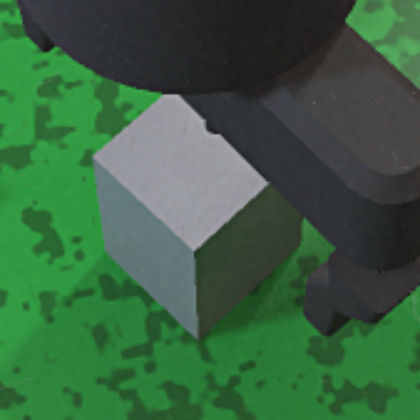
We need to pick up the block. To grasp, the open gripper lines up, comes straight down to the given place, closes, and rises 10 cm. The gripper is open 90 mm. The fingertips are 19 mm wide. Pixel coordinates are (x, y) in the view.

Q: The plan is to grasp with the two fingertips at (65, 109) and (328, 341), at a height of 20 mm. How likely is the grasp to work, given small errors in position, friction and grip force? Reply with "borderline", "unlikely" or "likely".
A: likely
